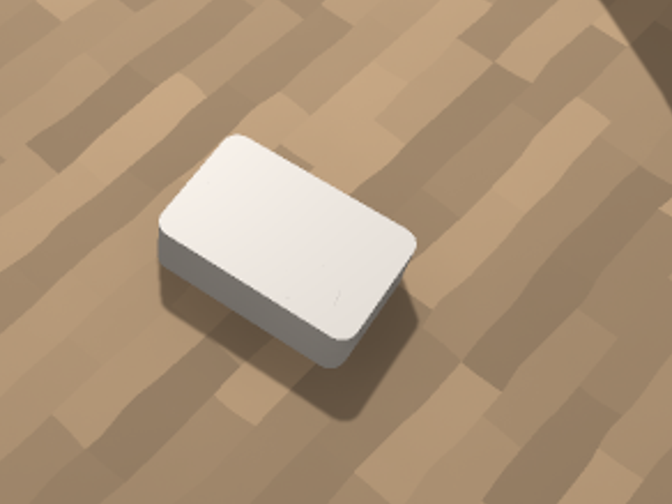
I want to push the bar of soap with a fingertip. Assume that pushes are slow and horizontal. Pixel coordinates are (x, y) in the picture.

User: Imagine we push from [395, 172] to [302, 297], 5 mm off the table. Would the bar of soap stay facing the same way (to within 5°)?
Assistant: No.
